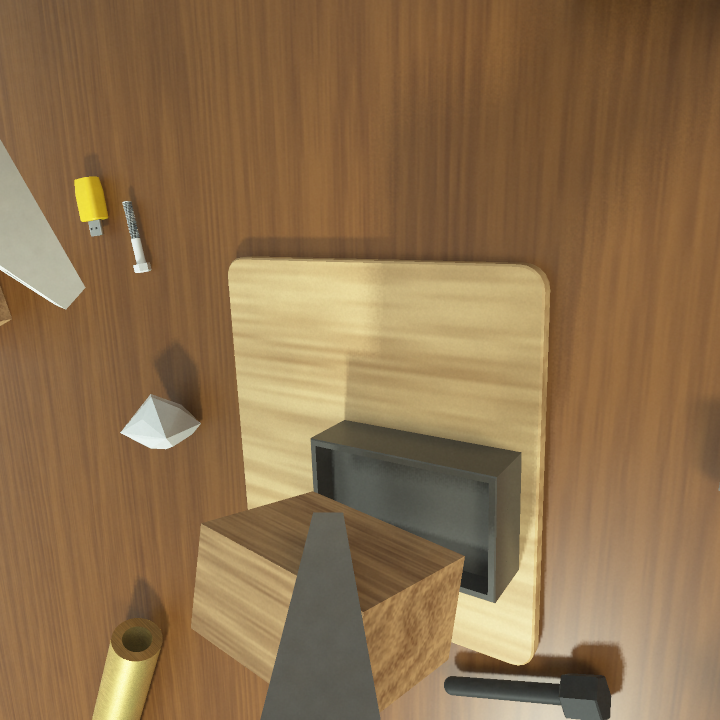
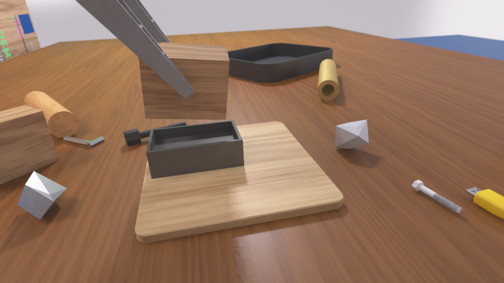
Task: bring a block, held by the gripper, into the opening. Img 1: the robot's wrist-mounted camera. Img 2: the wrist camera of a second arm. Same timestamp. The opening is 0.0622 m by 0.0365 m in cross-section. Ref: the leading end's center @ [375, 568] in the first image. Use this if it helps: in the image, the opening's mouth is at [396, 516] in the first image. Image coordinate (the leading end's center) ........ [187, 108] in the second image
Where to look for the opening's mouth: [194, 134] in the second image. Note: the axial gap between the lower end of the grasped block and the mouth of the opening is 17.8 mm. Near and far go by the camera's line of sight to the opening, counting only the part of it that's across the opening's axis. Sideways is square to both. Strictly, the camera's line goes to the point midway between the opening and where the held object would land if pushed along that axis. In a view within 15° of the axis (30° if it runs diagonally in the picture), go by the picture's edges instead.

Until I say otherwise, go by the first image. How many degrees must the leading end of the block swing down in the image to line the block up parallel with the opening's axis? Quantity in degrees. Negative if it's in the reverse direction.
-11.2
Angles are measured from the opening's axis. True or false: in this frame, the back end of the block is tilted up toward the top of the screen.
True
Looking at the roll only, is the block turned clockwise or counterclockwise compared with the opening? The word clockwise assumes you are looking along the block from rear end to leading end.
Clockwise
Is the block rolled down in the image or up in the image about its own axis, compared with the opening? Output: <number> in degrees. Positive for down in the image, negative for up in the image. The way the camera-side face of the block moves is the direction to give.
4.3
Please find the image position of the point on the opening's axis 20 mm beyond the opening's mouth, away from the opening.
[362, 544]
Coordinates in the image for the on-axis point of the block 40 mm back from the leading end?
[279, 614]
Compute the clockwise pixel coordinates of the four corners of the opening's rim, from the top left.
[315, 445], [489, 483], [487, 595], [320, 543]
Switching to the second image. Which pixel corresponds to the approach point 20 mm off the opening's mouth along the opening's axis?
[191, 109]
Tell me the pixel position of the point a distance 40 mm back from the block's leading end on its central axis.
[186, 57]
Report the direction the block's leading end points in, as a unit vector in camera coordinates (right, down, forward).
[-0.10, 0.82, 0.56]
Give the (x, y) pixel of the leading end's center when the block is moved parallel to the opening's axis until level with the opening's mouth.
[190, 130]
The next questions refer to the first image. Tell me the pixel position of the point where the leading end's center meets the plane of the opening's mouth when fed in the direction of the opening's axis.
[404, 541]
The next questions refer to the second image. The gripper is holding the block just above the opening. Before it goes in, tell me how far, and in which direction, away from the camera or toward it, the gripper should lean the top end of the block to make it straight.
10.4 degrees, away from the camera
